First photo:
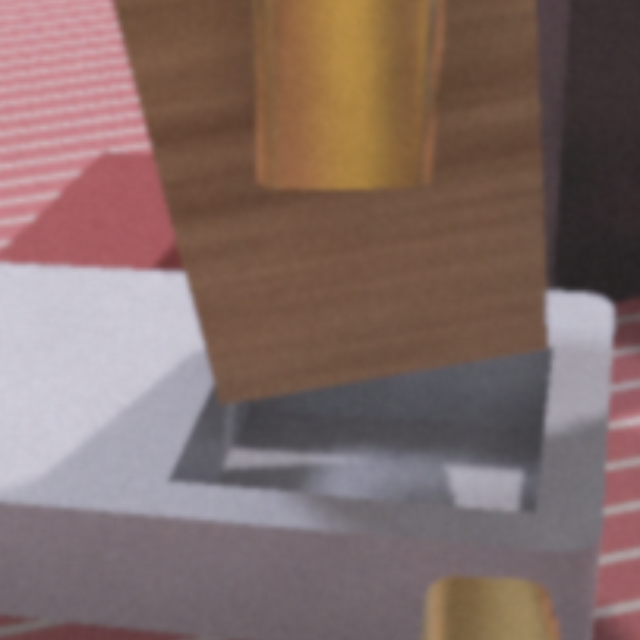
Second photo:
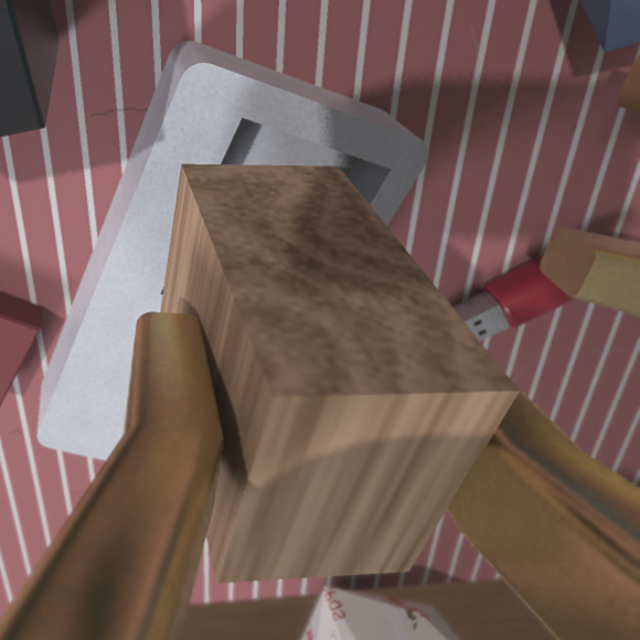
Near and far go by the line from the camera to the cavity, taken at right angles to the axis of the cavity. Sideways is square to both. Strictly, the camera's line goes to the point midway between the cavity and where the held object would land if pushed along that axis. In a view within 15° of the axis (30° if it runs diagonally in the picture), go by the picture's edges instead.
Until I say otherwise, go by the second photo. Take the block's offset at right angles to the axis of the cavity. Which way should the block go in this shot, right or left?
It should go right.

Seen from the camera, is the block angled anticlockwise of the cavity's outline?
Yes

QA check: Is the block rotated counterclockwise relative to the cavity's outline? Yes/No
Yes

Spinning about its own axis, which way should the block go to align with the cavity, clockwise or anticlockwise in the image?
It should go clockwise.

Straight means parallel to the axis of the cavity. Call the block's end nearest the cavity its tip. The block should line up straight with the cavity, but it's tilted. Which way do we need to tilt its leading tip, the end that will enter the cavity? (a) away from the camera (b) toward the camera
a

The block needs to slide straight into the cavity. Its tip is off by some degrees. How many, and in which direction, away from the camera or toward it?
7 degrees, toward the camera.

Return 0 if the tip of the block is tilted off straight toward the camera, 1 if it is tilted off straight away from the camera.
0

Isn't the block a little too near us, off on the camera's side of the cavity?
Yes
